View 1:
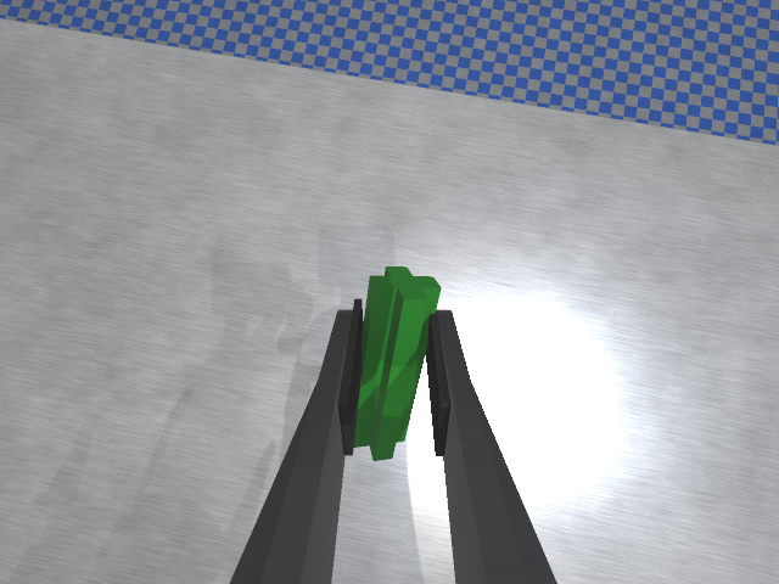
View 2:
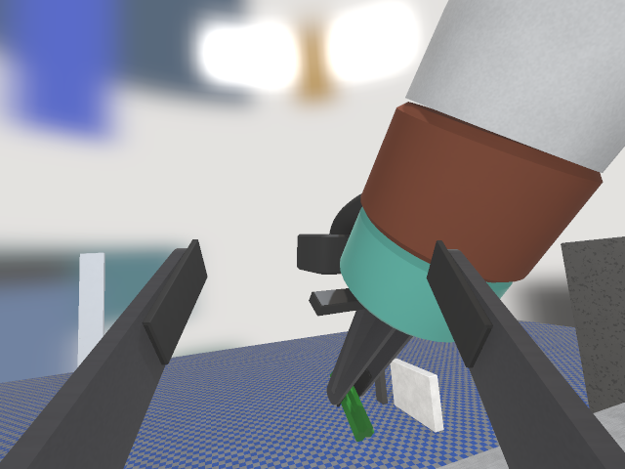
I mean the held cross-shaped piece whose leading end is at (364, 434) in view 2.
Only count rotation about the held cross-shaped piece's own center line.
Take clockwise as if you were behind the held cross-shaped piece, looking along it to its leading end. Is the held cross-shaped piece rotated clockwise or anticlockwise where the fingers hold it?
Anticlockwise
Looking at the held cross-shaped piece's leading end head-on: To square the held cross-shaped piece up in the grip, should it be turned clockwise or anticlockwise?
Anticlockwise
